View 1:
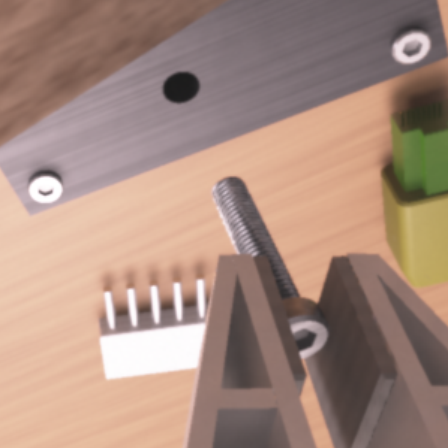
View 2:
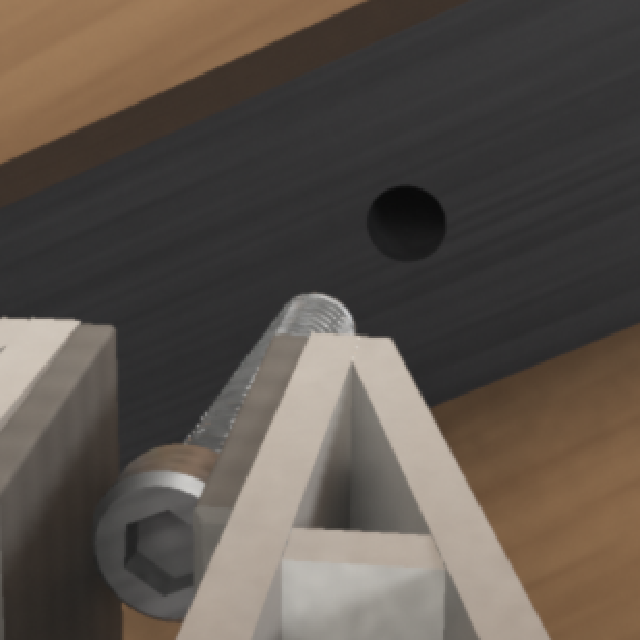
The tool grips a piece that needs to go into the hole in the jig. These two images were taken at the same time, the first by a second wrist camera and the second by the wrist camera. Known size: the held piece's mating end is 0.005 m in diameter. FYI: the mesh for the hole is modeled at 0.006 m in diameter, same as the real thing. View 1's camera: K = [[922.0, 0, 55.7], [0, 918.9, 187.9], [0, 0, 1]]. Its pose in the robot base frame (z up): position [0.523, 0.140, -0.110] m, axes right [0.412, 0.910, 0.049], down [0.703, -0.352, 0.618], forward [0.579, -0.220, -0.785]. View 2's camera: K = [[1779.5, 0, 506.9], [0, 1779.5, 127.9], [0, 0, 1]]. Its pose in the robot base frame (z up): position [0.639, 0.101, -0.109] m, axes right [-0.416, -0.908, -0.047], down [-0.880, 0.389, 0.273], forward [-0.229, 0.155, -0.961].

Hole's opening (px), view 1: (181, 87)
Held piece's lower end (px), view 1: (228, 188)
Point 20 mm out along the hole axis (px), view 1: (203, 162)
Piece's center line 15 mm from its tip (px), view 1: (262, 262)
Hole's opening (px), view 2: (406, 223)
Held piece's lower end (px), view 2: (318, 329)
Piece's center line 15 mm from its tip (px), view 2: (248, 431)
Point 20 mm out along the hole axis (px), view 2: (374, 325)
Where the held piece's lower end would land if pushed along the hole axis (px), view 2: (367, 204)
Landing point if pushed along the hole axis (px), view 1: (198, 95)
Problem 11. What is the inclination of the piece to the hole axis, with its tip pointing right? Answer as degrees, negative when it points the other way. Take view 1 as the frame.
-5
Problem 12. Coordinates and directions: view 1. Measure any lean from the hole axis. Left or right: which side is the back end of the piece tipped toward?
Right
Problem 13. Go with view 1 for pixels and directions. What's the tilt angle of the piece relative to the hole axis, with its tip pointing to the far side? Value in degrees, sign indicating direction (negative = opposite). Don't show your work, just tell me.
-3
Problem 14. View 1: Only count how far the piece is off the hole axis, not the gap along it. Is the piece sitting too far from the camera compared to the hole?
Yes
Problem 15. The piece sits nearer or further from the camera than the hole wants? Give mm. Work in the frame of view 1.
Further, 2.4 mm.
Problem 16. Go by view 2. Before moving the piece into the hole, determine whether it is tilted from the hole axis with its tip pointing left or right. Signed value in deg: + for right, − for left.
6
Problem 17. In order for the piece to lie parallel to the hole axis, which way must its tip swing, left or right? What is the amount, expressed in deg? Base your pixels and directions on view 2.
6° left
